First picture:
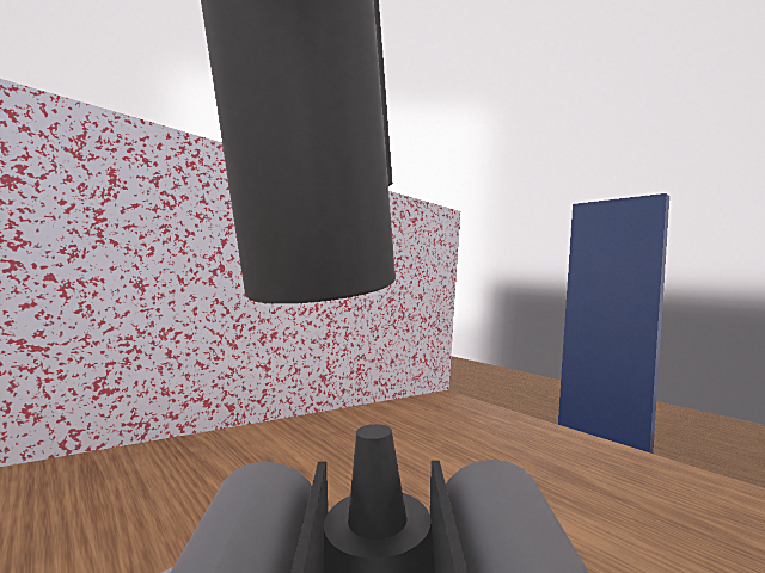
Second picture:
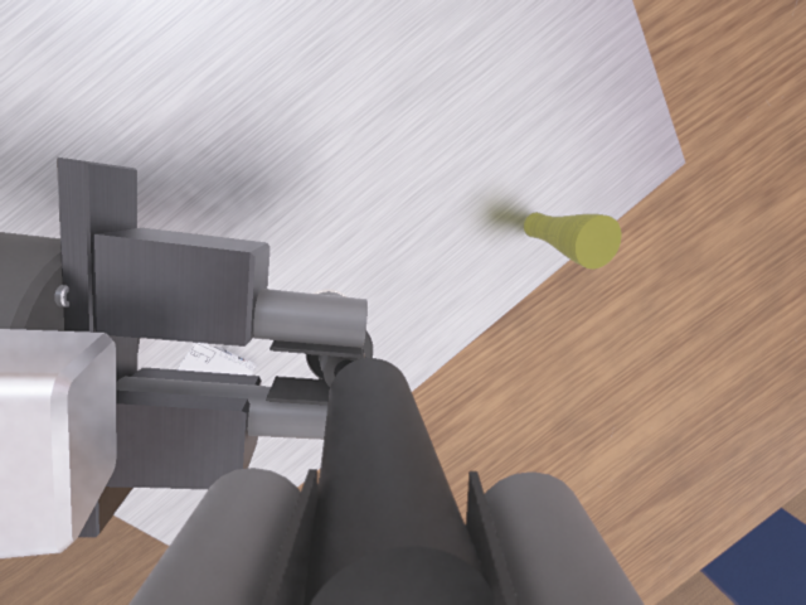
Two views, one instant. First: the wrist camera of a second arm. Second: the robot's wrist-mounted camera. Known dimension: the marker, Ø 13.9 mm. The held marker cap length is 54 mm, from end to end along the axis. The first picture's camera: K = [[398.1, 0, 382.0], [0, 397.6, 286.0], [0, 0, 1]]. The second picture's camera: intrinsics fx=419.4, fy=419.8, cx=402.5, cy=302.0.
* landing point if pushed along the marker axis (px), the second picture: [358, 367]
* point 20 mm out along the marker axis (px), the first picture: [367, 259]
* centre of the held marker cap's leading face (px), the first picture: [322, 286]
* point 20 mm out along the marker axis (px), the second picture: [364, 426]
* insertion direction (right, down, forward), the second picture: [-0.25, -0.22, 0.94]
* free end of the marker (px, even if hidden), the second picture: [351, 387]
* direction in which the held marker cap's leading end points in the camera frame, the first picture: [0.08, 0.98, 0.18]
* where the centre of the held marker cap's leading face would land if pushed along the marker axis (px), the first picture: [328, 429]
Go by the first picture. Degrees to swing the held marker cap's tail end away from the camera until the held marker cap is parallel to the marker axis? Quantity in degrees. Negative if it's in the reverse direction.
+7
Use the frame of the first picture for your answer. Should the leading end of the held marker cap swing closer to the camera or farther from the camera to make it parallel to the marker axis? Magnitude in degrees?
closer, 7°
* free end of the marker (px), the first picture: [374, 431]
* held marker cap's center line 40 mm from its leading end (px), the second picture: [386, 523]
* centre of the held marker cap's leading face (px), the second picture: [369, 396]
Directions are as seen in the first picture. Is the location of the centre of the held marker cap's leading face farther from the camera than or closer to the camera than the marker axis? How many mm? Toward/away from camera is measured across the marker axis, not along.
farther, 1.4 mm
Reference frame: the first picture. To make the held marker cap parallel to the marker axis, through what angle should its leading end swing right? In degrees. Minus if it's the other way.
-3
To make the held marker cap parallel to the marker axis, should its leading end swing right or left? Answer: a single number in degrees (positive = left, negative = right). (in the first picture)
+3
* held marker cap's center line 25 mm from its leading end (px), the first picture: [296, 54]
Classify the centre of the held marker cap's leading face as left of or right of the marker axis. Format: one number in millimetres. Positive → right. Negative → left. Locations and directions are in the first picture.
-5.3
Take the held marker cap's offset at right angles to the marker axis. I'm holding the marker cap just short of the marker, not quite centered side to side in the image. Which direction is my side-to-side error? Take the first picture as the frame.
Leftward.
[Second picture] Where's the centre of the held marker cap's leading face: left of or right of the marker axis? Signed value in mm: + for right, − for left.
+3.2
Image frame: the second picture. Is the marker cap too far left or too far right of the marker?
right
